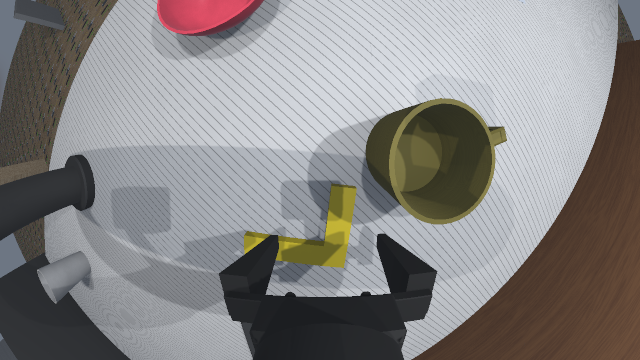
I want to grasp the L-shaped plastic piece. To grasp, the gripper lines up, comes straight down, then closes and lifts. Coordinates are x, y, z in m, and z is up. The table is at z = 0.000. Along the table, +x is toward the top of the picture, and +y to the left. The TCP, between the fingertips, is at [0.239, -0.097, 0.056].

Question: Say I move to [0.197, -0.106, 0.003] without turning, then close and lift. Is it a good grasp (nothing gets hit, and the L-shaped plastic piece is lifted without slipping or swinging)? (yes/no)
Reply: no
